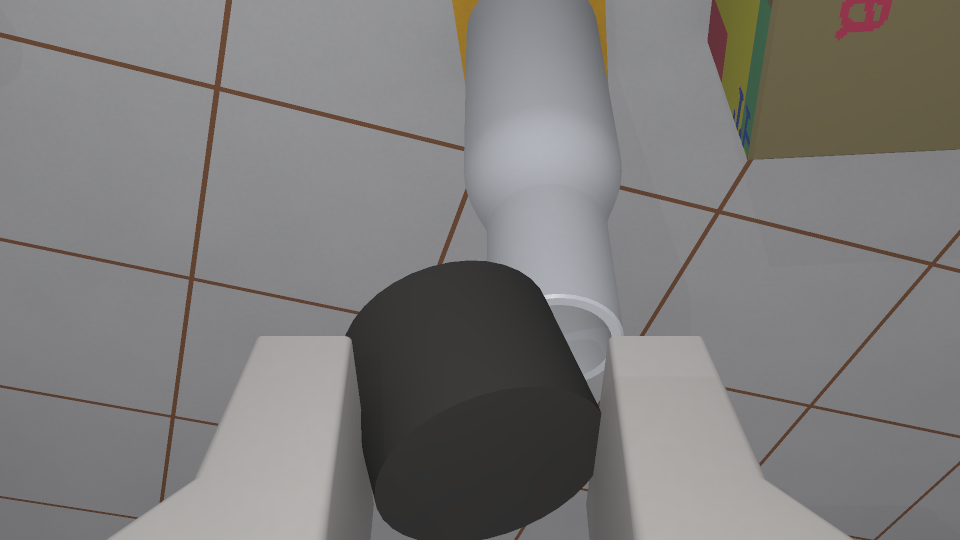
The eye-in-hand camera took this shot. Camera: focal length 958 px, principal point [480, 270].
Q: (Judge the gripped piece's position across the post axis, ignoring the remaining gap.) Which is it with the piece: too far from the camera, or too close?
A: Too close to the camera, 14.6 mm.
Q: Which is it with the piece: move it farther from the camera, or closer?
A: Move it farther from the camera, 14.6 mm.
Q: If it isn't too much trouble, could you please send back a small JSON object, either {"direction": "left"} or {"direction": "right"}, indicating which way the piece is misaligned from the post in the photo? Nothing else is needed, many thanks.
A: {"direction": "left"}
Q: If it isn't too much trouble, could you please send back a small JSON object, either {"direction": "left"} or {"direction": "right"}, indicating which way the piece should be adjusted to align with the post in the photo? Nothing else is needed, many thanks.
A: {"direction": "right"}
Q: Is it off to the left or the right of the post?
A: left
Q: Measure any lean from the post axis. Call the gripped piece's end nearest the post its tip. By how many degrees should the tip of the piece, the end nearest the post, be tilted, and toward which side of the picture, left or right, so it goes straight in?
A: 16.4° to the right
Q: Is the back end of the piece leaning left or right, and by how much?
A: Right, 16.4°
